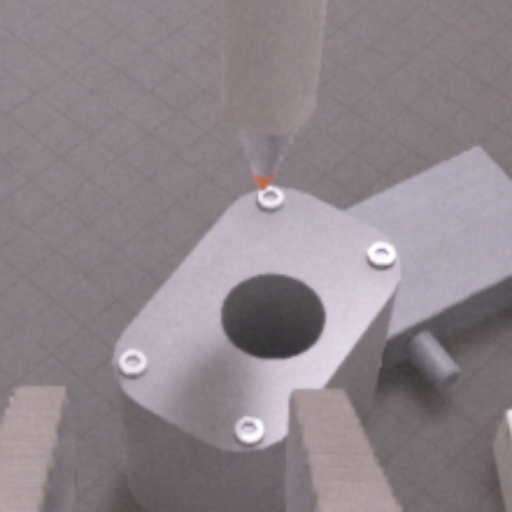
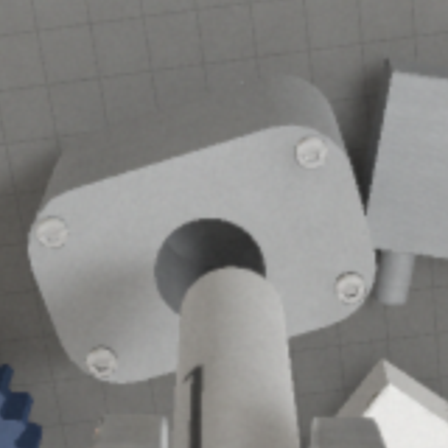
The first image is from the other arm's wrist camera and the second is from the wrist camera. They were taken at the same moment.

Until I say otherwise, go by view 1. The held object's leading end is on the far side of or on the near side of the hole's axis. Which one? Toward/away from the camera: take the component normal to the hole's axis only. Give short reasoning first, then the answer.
View 1: leading end at (262, 187), hole at (273, 316)
View 2: leading end at (230, 271), hole at (210, 272)
Let g be the gap along the axis, d the offset away from view 1's camera, and s the offset to the right in view 1
s ≈ -3.3 mm
In view 1 it looks 20.4 mm out along the axis: 0.58 g + 0.82 d + 0.01 s = 20.4
In view 2 it looks -0.1 mm out along the axis: 0.32 g - 0.7 d + 0.64 s = -0.1
Solving: g = 23.9 mm, d = 8.0 mm
Answer: Far side
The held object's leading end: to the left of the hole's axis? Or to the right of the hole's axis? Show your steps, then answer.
Leading end at (262, 187), hole at (273, 316)
Gap along the axis ≈ 24.1 mm
Pushed straight in, it lands at (257, 277)
Its miss has a component of 18.6 px left
Scale that way ≈ 5.69 px/mm
Offset = 18.6 / 5.69 = 3.3 mm
Answer: Left
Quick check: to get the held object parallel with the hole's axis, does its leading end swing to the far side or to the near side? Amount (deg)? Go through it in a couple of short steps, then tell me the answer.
If it were straight, the held object would be seen about 41° from end-on
It's seen about 41° from end-on
Its tail end leans 41 - 41 = 0°
Answer: 0 degrees
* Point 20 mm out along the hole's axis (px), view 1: (279, 244)
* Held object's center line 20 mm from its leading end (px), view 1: (268, 96)
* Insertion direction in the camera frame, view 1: [0.01, 0.49, 0.87]
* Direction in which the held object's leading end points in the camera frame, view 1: [0.01, 0.49, 0.87]
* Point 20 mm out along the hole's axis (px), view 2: (209, 314)
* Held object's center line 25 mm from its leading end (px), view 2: (232, 332)
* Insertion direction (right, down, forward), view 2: [-0.02, -0.44, 0.90]
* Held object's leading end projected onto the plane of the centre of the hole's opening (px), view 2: (229, 224)
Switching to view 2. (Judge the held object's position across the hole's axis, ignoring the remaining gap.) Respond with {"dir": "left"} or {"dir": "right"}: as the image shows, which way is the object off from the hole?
{"dir": "right"}
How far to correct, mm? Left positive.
3.2 mm
